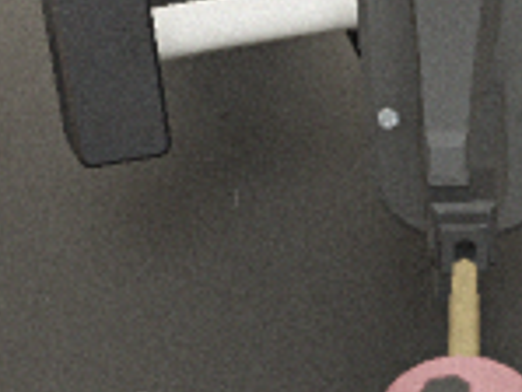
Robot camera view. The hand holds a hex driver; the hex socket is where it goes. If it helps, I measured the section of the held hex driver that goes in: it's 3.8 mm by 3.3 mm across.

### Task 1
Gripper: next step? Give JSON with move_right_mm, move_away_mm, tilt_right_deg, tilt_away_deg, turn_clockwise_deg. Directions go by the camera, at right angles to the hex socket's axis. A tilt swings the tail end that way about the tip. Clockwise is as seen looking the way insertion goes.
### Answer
{"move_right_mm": 0.0, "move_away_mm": 0.0, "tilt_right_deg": 0, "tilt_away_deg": 0, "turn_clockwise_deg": 0}
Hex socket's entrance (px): x=465, y=250
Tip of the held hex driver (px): x=464, y=270
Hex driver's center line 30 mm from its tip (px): x=463, y=357
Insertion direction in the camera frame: [-0.01, -0.40, 0.92]
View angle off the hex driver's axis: 22°
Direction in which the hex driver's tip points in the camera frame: [-0.01, -0.40, 0.92]
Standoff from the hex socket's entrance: 8.2 mm
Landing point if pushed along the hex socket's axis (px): x=465, y=250
